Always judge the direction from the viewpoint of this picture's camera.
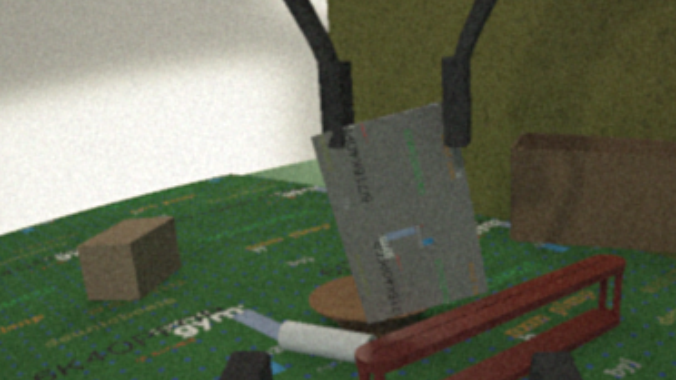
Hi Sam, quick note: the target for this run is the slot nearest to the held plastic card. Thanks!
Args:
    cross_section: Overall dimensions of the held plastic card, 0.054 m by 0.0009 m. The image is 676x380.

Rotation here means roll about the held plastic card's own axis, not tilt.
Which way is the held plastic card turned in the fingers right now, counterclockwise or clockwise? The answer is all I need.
Counterclockwise
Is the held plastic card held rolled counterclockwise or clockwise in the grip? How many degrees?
19.6° counterclockwise
